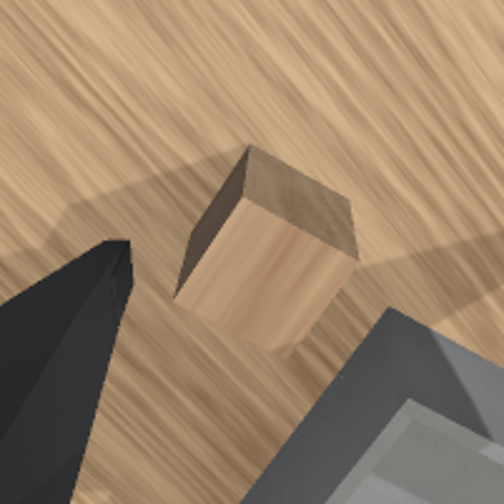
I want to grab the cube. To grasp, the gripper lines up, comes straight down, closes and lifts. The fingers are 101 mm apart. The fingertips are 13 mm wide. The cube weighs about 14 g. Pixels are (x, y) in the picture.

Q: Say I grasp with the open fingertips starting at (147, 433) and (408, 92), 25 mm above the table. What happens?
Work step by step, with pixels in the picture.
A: Way in: clear.
The fingers overlap it by 3 mm from their tips.
Width at the pads: 29 mm
Once gripped, the pads press on it head-on.
Weight: about 14 g
Center of mass: (267, 246), 1 mm horizontally from the middle of where it's gripped
The pads can hold that.
Answer: It's held firmly, and lifts cleanly.
